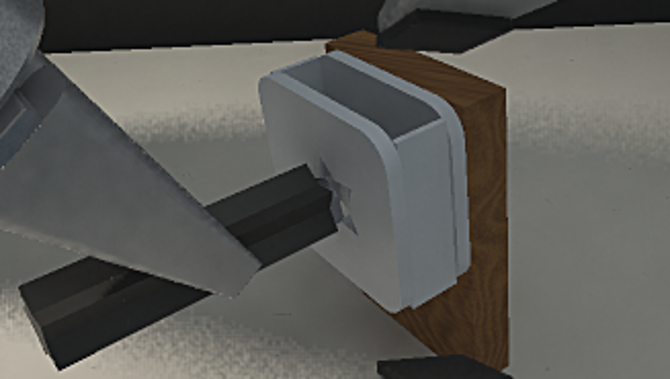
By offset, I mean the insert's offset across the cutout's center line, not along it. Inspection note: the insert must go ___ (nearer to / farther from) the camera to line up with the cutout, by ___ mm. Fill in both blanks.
Nearer to, 5.9 mm
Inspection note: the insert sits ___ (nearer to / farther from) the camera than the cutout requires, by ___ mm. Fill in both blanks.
Farther from, 5.9 mm
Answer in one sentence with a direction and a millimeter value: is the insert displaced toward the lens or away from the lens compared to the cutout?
It is displaced 5.9 mm away from the lens.
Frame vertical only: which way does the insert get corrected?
Toward the bottom
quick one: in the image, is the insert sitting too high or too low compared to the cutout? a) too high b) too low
a
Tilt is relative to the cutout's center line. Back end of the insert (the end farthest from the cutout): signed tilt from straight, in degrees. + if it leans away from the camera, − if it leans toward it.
-3°
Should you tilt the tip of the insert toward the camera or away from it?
toward
